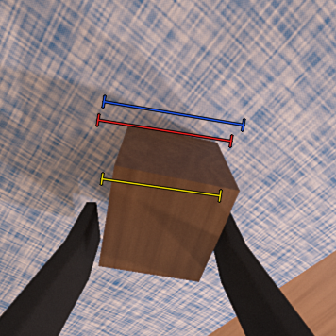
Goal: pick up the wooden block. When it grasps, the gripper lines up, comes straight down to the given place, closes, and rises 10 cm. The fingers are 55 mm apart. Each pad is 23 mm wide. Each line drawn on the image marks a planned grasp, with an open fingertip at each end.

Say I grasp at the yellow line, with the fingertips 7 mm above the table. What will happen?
It's held firmly, and lifts cleanly.
